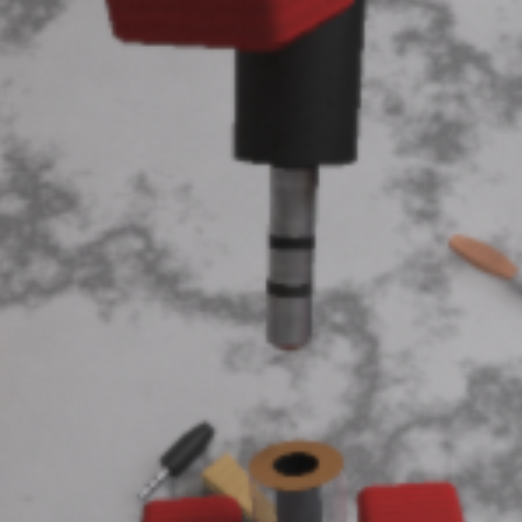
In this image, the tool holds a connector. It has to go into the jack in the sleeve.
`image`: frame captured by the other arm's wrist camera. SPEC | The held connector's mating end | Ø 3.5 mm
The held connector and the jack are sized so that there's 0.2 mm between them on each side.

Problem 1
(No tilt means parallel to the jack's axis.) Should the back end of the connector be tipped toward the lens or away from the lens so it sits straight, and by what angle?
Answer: Toward the lens, 8°

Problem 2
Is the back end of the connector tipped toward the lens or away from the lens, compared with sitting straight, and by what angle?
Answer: Away from the lens, 8°

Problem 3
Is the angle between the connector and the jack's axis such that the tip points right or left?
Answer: Left

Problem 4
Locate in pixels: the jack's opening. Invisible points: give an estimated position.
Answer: [295, 464]

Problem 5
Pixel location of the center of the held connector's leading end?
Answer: [287, 346]

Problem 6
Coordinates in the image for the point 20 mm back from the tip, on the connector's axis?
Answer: [298, 70]

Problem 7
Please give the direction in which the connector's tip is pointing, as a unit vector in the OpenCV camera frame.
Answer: [-0.02, 0.92, 0.39]

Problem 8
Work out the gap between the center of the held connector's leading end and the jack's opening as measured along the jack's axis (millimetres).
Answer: 11 mm

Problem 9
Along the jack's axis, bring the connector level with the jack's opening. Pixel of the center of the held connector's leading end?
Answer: [295, 464]

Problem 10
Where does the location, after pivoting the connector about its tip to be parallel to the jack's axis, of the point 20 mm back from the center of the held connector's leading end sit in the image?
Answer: [270, 76]

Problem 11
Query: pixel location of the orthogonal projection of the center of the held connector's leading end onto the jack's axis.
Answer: [287, 345]

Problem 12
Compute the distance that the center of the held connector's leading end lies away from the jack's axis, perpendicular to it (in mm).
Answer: 0 mm
